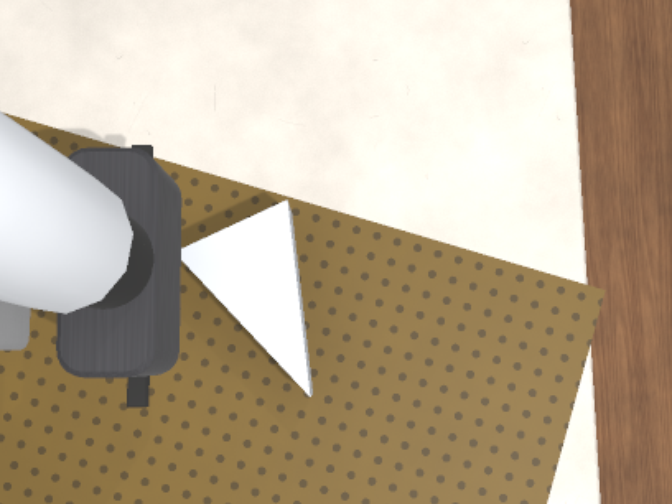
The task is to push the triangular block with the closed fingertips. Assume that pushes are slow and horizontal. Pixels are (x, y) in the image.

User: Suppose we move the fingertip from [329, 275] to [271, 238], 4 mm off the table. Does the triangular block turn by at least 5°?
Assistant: Yes.
